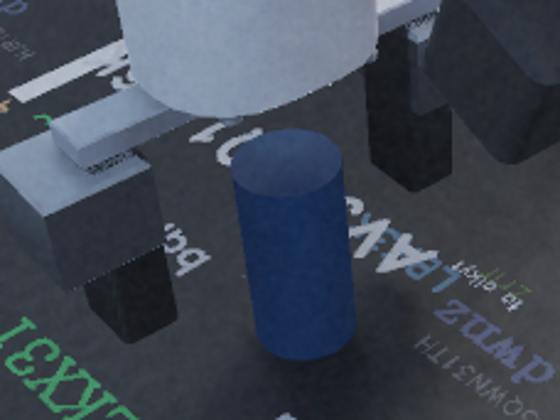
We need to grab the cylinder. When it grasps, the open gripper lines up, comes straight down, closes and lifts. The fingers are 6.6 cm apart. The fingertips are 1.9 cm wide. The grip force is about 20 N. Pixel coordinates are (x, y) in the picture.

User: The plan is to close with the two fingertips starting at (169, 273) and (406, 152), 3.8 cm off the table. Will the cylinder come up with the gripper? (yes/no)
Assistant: yes
